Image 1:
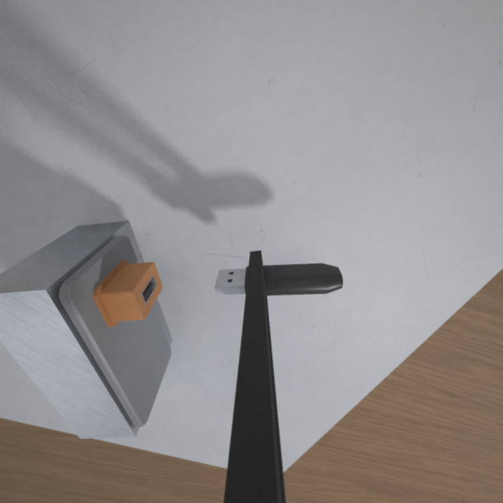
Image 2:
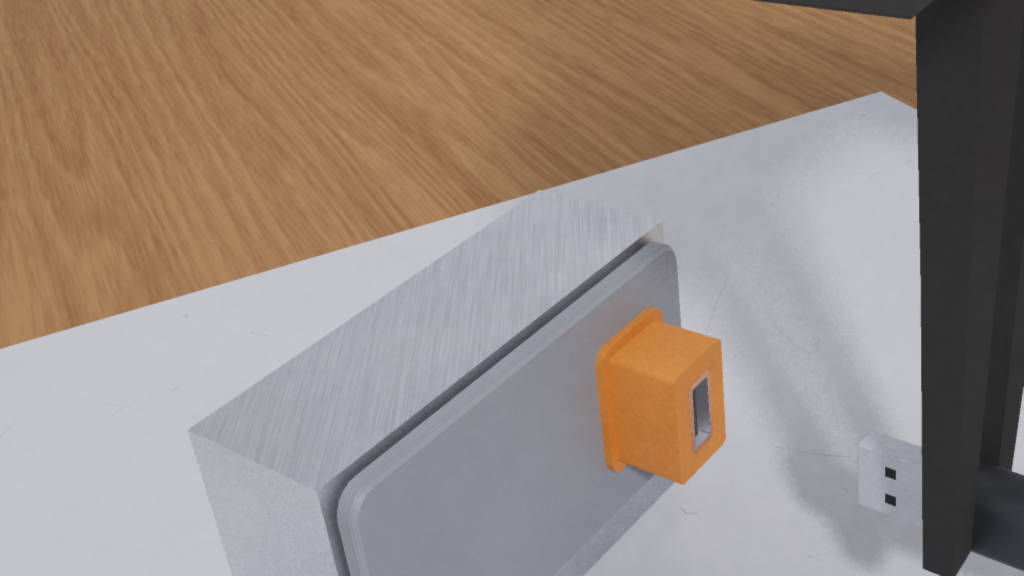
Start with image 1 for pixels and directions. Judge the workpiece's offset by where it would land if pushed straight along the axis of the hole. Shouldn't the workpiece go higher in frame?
No

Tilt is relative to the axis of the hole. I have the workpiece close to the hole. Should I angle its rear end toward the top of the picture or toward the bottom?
Top

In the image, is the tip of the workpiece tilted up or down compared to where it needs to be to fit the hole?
up

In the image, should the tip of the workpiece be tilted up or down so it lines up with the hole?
down
